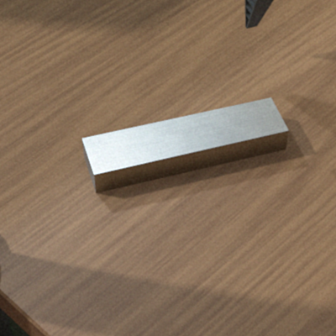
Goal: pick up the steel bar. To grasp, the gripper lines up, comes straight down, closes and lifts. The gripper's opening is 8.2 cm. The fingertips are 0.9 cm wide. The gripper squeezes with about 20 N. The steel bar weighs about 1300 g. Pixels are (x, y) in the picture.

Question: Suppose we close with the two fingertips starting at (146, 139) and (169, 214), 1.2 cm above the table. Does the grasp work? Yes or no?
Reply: No
